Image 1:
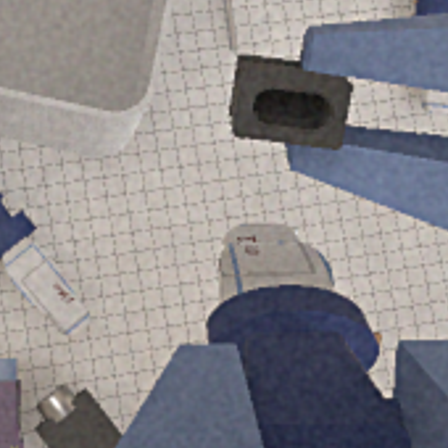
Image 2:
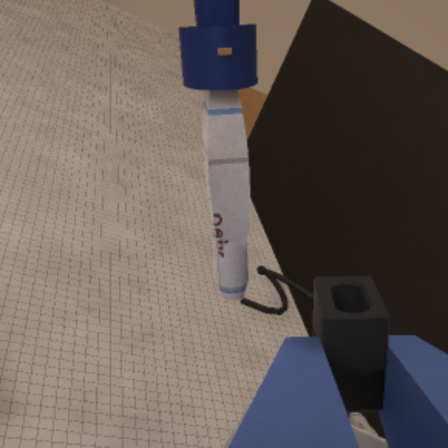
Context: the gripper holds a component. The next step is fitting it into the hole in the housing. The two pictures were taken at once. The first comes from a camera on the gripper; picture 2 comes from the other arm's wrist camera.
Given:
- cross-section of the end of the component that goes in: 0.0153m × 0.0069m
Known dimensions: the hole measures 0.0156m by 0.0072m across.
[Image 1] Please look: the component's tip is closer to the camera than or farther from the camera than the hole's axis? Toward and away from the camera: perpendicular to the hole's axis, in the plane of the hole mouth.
farther

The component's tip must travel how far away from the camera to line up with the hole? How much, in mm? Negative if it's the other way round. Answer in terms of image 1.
-22.7

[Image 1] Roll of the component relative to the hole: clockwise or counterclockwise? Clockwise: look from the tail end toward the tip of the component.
counterclockwise

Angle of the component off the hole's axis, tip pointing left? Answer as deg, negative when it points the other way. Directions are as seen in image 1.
2

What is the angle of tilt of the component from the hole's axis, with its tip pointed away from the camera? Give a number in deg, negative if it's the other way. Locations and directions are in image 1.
-1

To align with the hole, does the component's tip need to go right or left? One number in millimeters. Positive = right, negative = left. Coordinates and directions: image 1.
13.4

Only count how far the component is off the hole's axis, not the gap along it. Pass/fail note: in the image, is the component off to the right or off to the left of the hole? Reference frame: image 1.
Off to the left
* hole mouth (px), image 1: (292, 110)
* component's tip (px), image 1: (258, 233)
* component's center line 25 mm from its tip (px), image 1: (272, 279)
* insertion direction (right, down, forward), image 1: [0.07, -0.32, 0.94]
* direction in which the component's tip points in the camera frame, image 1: [0.03, -0.34, 0.94]
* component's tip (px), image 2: (231, 289)
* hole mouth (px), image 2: (349, 295)
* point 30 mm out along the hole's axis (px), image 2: (355, 160)
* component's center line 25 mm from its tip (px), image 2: (225, 182)
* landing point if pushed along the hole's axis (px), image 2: (231, 293)
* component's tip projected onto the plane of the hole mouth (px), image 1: (258, 232)
